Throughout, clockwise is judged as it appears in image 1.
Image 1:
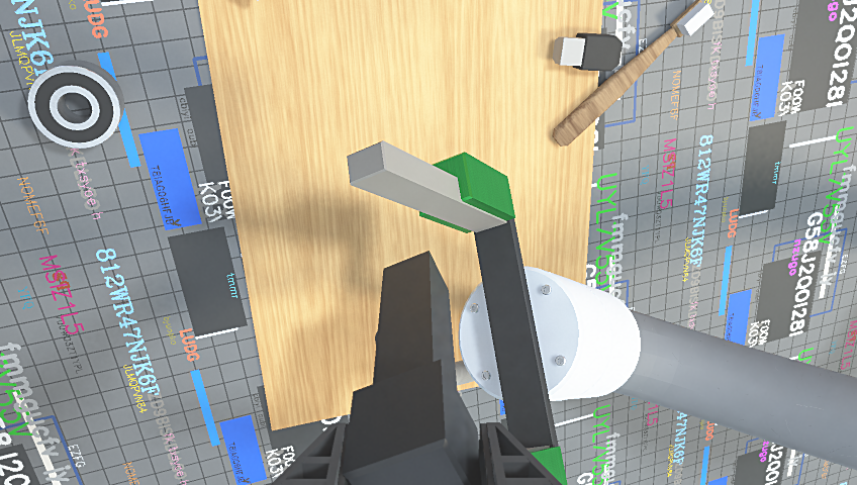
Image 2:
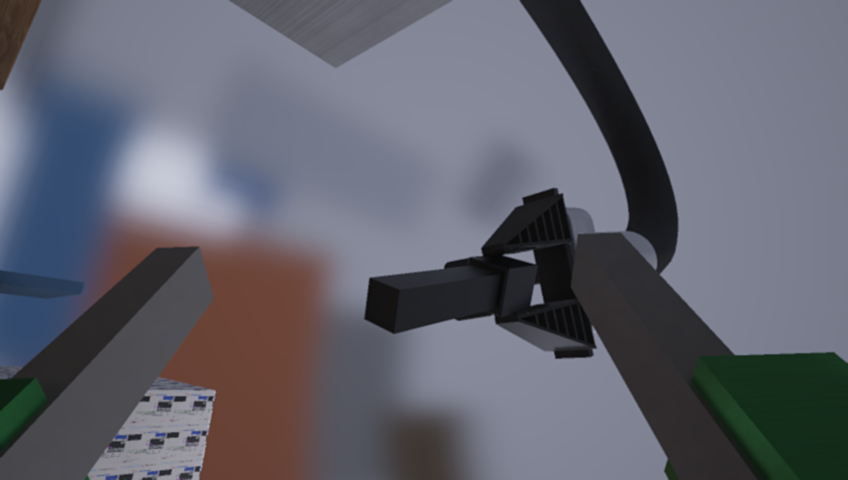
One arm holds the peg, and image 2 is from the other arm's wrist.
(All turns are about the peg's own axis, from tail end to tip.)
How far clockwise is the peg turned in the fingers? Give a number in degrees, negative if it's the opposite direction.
-24

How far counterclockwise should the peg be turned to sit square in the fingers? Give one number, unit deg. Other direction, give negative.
-24
